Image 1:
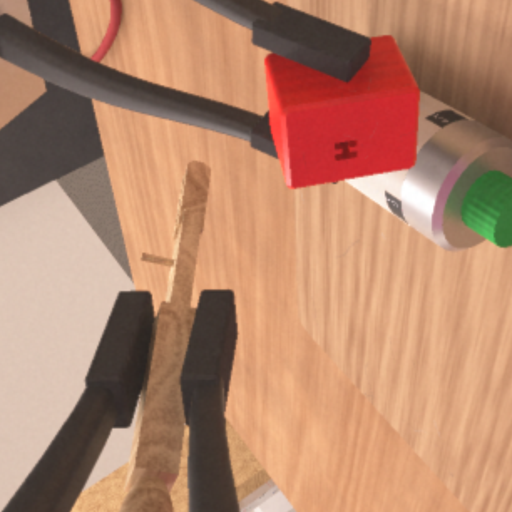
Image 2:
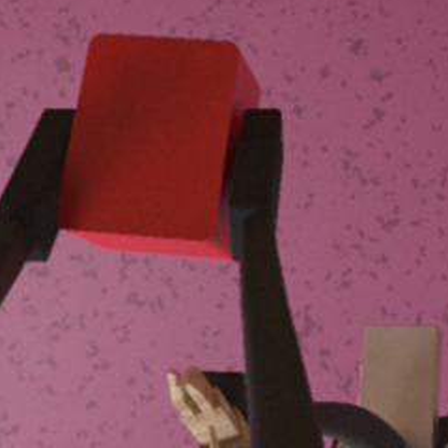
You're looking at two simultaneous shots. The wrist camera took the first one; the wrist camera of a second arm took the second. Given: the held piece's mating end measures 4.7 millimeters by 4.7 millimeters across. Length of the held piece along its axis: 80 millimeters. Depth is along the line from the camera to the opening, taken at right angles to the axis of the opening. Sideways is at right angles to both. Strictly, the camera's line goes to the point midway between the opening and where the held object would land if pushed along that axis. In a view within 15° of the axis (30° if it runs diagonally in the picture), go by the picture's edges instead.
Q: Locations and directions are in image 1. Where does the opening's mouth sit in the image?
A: (346, 150)
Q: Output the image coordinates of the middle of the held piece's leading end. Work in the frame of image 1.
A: (198, 164)
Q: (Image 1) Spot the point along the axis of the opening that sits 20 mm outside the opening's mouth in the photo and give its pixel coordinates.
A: (370, 216)
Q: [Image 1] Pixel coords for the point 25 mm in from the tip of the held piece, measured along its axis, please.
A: (183, 261)
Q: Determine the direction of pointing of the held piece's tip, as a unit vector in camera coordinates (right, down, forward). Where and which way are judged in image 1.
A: [0.00, -0.72, 0.69]
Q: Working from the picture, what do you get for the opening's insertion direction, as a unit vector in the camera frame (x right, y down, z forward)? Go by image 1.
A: [-0.22, -0.69, 0.69]
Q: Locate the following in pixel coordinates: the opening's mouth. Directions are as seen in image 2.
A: (169, 171)
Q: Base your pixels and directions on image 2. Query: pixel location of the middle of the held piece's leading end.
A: (181, 379)
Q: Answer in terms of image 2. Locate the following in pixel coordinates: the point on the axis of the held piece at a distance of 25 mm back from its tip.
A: (207, 415)
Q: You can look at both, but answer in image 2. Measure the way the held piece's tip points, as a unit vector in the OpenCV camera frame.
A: [-0.04, -0.55, -0.83]
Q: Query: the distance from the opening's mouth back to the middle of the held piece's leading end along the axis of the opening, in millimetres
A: 3.5
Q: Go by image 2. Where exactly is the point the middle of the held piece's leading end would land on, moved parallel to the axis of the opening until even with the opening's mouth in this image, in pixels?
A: (175, 379)
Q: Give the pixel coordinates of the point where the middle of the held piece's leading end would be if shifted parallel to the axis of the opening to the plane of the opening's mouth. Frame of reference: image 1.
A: (196, 153)
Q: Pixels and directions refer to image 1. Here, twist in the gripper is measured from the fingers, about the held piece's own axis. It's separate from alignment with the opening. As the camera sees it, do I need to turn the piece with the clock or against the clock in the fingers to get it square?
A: against
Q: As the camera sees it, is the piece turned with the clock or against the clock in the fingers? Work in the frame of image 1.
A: with
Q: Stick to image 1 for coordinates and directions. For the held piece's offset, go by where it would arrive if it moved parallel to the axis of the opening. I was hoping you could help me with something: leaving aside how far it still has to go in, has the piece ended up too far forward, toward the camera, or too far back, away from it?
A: forward
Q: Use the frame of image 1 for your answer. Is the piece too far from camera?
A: No
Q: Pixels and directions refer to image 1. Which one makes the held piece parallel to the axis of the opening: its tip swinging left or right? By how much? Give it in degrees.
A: 13° left
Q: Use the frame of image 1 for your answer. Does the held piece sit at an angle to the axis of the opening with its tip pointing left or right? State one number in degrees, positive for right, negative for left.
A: 13
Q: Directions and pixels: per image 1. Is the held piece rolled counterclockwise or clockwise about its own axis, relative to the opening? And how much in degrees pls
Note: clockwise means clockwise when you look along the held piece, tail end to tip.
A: 21° clockwise
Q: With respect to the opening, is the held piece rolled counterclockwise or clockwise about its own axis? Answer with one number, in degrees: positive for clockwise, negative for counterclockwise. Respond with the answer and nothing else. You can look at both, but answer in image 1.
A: 21
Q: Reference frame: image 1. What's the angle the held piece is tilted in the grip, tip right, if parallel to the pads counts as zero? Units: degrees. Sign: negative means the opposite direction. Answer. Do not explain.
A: 0
